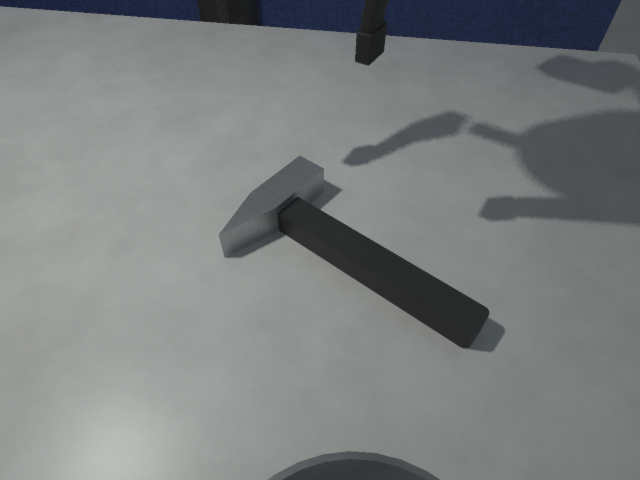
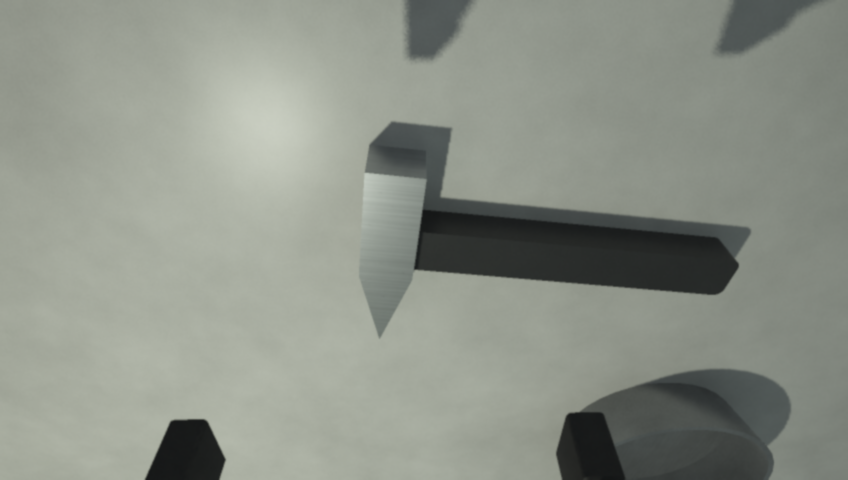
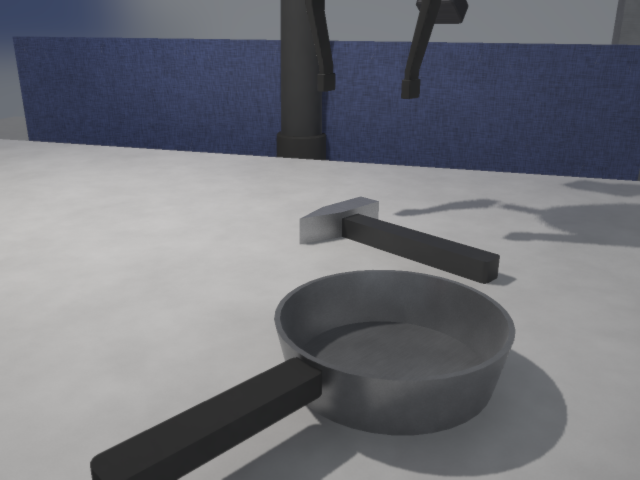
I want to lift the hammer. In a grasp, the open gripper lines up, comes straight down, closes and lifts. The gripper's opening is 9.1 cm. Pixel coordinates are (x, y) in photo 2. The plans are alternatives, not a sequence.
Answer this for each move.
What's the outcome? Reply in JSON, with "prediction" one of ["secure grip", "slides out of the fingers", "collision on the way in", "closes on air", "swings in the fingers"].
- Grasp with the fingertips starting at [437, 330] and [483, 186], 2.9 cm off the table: {"prediction": "closes on air"}
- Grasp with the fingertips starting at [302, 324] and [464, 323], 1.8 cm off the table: {"prediction": "swings in the fingers"}
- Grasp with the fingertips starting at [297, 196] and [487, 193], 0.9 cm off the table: {"prediction": "secure grip"}
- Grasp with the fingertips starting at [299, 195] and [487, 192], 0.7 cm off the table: {"prediction": "secure grip"}
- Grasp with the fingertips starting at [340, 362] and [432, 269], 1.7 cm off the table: {"prediction": "collision on the way in"}
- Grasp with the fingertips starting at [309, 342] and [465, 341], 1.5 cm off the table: {"prediction": "closes on air"}
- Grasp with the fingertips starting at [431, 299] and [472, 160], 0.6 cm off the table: {"prediction": "secure grip"}
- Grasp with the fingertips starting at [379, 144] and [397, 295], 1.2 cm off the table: {"prediction": "collision on the way in"}
